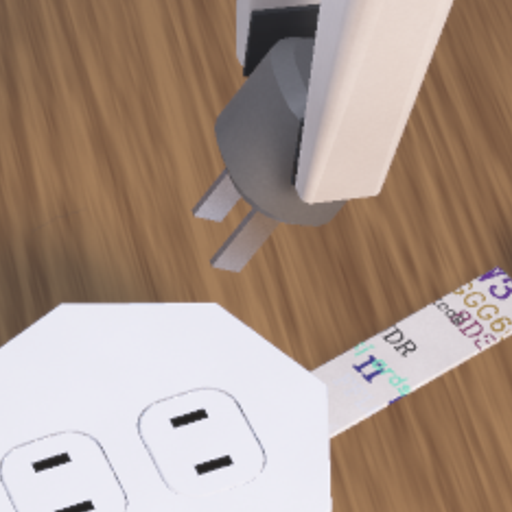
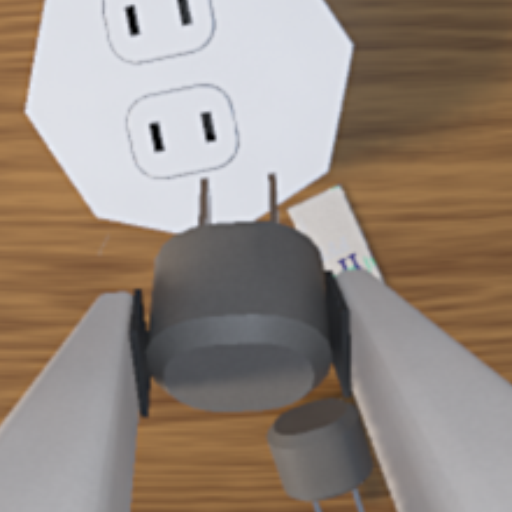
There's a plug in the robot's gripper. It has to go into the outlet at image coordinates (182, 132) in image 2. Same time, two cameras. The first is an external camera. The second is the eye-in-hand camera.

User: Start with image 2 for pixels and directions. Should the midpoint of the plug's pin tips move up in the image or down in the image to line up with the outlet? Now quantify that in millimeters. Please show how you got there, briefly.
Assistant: Tip at (239, 186), outlet at (182, 132)
Gap along the axis ≈ 42.1 mm
Pushed straight in, it lands at (236, 154)
Its miss has a component of 21.9 px down in the image
Scale that way ≈ 4.12 px/mm
Offset = 21.9 / 4.12 = 5.3 mm
Answer: 5.3 mm up
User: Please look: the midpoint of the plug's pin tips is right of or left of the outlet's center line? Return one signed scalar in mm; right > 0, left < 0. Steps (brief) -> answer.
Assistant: Tip at (239, 186), outlet at (182, 132)
Gap along the axis ≈ 42.1 mm
Pushed straight in, it lands at (236, 154)
Its miss has a component of 54.3 px right
Scale that way ≈ 4.16 px/mm
Offset = 54.3 / 4.16 = 13.1 mm
Answer: 13.1
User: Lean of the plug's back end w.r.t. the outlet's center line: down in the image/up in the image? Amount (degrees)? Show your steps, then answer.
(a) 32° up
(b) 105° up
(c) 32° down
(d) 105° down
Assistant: Tip at (239, 186)
30 mm back along its center line: (239, 309)
If it were straight, that would be at (242, 221)
The difference has a component of 96.3 px down in the image
At about 5.99 px/mm, that's 96.3 / 5.99 = 16.1 mm
Its back end leans asin(16.1 / 30) = 32° that way, so its tip points up in the image
Answer: c
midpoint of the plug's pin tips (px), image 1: (214, 242)
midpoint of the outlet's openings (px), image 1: (201, 441)
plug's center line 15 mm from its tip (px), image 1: (256, 190)
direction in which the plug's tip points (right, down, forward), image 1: [-0.53, 0.64, 0.56]
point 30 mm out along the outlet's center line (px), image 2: (174, 149)
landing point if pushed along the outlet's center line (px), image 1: (215, 387)
